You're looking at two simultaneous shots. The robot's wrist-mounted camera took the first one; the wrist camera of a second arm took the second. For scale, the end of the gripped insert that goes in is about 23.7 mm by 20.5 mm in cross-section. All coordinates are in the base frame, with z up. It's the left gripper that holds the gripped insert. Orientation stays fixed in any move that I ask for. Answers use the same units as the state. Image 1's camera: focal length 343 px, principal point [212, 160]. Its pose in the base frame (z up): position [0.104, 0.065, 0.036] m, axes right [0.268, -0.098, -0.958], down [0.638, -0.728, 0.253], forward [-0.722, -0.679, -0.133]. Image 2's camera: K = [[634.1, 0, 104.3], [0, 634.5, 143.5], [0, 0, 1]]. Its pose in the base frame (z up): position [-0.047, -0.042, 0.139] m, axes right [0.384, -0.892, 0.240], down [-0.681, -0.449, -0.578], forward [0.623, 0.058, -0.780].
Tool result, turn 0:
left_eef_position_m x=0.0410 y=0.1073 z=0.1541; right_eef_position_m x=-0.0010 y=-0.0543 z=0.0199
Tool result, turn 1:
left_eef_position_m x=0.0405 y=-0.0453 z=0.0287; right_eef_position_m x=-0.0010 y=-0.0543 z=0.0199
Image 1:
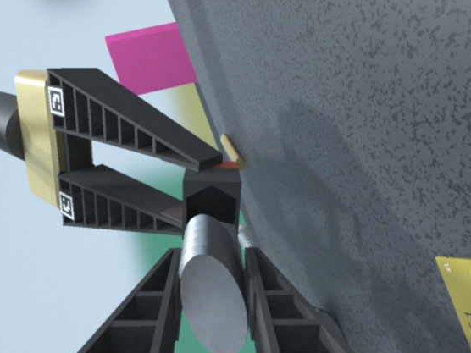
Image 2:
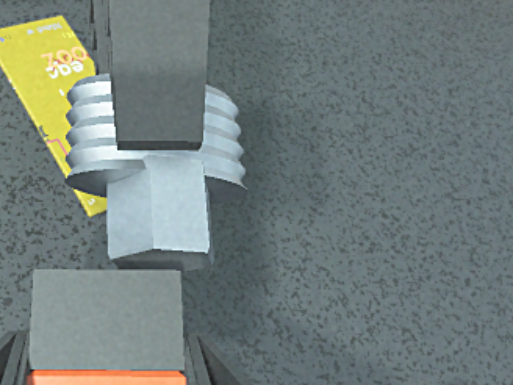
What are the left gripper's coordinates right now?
x=0.0405 y=-0.0453 z=0.0287
